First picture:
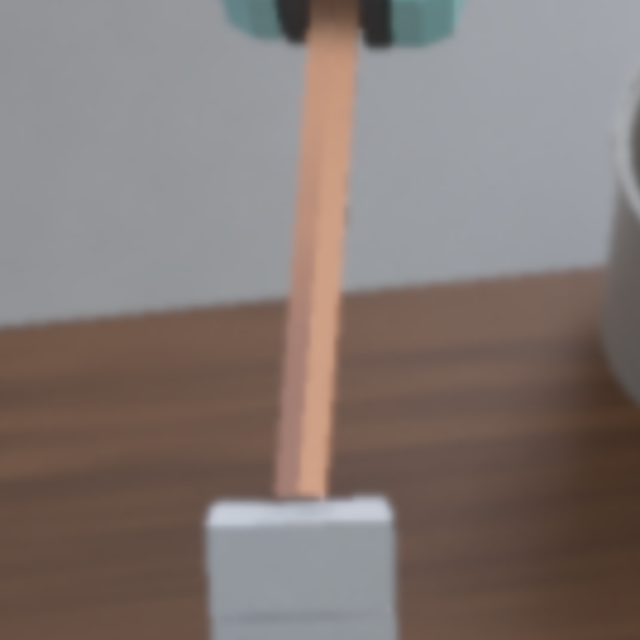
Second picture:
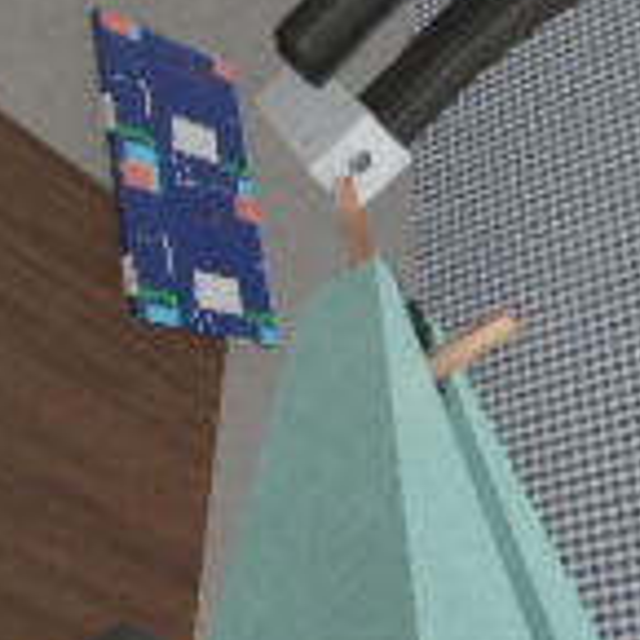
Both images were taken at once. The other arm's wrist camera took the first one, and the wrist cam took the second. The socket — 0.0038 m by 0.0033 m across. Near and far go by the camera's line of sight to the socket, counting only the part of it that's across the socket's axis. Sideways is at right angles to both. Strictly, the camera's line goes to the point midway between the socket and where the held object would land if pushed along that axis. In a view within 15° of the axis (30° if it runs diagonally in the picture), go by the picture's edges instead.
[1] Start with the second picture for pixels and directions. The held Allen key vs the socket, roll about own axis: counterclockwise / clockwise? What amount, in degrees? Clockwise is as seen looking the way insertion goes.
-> Can't tell exactly from this view: probably between 32° clockwise and 9° counterclockwise. I'd look again from closer, or from another side.
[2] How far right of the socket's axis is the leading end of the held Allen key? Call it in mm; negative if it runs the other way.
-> -3
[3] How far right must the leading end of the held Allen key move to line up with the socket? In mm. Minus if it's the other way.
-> +3
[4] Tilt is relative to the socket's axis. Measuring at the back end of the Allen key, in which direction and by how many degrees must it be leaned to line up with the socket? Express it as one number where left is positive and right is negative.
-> -13°
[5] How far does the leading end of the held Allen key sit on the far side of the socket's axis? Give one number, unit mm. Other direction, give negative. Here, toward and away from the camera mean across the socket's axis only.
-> 0
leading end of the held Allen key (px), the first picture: [300, 498]
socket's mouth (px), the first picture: [299, 511]
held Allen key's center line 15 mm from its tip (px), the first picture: [319, 241]
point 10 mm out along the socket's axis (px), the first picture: [292, 331]
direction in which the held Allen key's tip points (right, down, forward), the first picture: [-0.07, 1.00, -0.04]
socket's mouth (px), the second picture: [361, 164]
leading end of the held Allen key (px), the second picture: [343, 183]
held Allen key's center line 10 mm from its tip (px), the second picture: [352, 224]
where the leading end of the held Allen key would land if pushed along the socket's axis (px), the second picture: [341, 182]
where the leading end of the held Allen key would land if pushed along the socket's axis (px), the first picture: [300, 505]
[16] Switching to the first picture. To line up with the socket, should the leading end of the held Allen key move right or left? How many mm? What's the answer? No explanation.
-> 0 mm
